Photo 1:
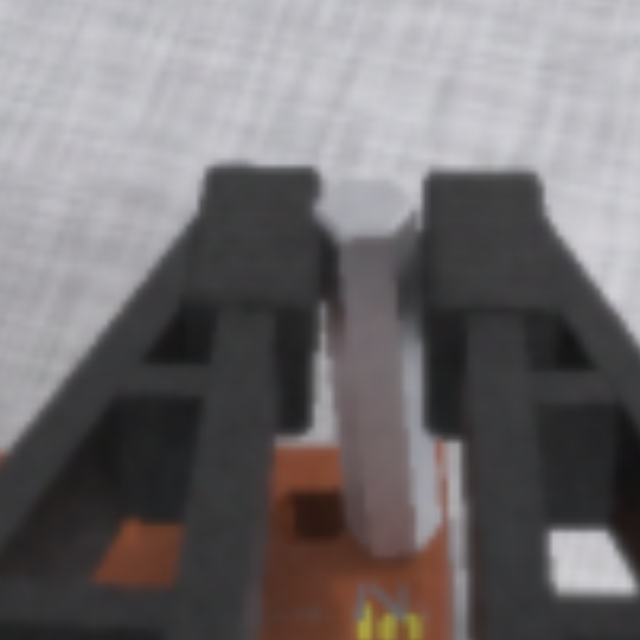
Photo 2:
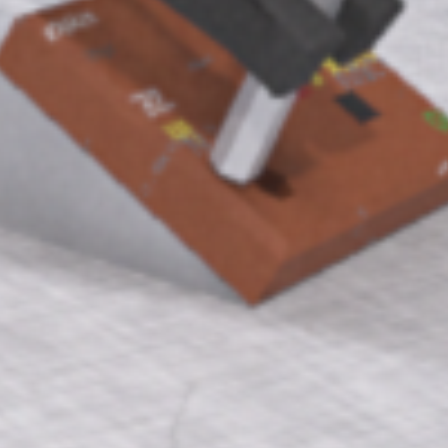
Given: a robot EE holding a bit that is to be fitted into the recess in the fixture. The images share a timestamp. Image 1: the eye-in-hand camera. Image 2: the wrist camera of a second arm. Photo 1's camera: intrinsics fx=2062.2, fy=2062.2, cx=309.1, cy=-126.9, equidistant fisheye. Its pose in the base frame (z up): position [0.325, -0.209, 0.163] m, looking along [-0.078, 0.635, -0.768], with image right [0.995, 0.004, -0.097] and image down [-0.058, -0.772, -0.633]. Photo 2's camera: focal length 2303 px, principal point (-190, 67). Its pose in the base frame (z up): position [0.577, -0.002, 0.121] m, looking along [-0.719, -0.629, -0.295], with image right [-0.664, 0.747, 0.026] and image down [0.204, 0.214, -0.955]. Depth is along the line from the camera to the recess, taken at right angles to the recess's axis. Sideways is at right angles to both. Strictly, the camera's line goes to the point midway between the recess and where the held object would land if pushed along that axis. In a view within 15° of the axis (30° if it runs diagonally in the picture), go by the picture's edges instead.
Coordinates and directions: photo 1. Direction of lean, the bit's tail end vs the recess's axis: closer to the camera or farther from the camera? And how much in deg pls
closer, 7°
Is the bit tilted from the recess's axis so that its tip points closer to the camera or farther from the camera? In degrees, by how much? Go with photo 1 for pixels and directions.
farther, 7°
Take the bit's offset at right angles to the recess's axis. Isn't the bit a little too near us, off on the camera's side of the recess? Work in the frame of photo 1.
Yes
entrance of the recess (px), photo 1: (312, 514)
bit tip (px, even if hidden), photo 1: (394, 528)
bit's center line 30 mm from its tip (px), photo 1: (365, 223)
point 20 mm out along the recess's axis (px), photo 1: (289, 302)
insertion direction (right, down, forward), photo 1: [0.08, 0.92, 0.38]
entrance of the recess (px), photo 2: (271, 182)
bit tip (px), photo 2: (232, 168)
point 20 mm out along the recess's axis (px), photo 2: (344, 74)
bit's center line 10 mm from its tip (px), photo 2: (260, 108)
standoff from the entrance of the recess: 0.14 cm
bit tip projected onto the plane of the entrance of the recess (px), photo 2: (227, 176)
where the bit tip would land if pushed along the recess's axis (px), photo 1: (395, 542)
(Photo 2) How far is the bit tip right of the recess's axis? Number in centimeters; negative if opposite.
-0.54
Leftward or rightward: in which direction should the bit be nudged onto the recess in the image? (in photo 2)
Rightward
